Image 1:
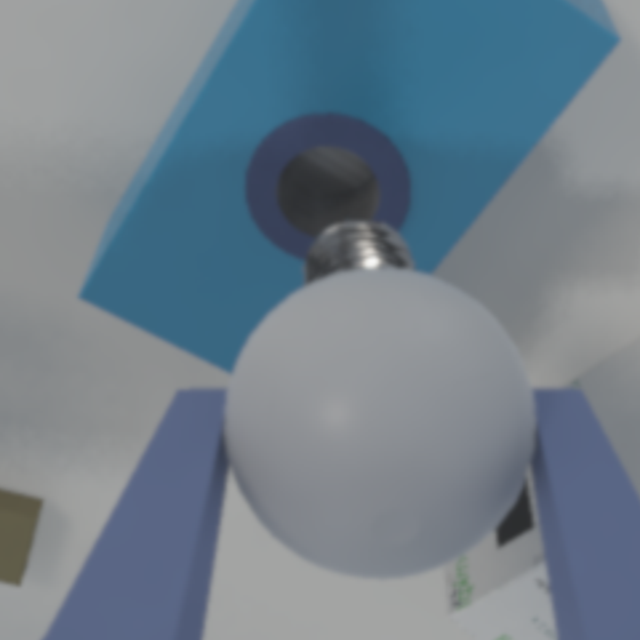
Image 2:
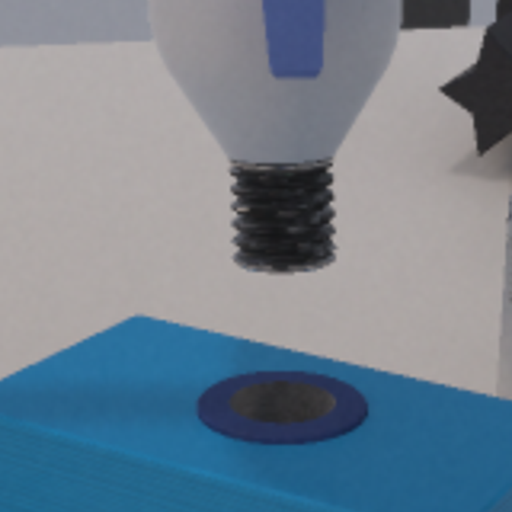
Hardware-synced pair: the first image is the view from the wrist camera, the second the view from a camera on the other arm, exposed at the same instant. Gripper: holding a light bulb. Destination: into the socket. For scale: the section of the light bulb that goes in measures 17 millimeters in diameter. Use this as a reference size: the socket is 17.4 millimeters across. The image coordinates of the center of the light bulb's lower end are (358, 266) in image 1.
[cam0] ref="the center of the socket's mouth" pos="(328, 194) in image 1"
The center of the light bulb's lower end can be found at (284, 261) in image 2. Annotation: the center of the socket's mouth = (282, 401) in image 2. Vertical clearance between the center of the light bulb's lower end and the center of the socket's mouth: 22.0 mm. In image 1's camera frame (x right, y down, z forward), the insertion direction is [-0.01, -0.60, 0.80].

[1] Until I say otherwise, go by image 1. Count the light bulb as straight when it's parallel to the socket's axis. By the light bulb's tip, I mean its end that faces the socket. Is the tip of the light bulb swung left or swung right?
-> It's swung left.
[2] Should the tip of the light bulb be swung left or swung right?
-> It should be swung right.
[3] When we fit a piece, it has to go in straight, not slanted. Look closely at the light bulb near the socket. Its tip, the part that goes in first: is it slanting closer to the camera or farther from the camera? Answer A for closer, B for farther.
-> B
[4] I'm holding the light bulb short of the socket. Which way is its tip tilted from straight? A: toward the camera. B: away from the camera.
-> B
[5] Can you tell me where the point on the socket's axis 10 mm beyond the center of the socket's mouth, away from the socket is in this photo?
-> (325, 223)
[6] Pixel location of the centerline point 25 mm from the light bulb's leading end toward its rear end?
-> (371, 358)
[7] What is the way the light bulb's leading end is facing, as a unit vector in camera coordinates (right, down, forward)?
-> [-0.10, -0.57, 0.81]
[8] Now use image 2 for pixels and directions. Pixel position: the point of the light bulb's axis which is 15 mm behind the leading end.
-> (281, 167)
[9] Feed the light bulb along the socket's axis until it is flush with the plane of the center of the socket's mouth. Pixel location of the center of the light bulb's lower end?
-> (284, 388)
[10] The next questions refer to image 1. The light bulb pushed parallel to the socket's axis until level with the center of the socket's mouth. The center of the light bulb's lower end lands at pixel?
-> (360, 197)
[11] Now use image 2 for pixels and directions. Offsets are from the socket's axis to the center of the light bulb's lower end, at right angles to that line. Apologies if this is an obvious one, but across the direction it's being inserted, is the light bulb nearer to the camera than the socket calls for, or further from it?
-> further
